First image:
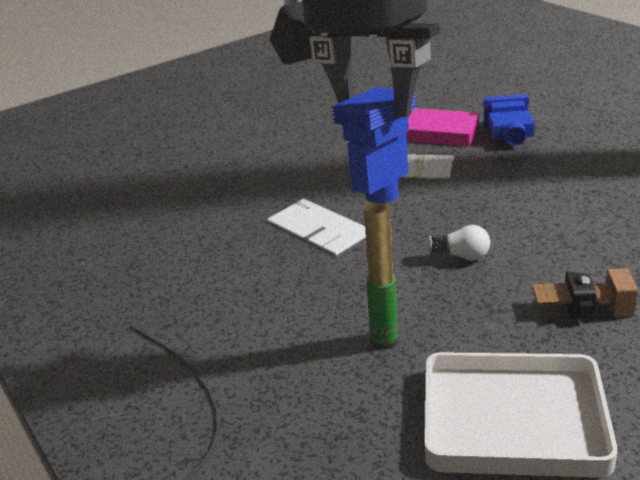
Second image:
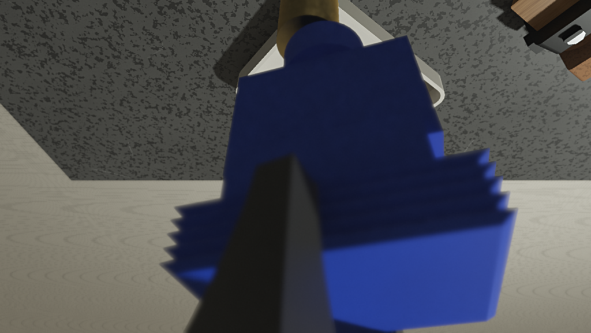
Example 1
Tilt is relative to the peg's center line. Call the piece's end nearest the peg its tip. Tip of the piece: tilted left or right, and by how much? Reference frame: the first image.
Right by 2°
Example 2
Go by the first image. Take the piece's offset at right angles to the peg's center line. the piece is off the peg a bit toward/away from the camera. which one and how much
away, 2 mm
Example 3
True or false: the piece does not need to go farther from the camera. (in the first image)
True
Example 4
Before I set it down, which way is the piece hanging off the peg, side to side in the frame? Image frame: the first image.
Right
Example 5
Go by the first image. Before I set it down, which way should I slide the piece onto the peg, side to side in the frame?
Left
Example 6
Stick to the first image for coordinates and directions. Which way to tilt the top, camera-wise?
Toward the camera.
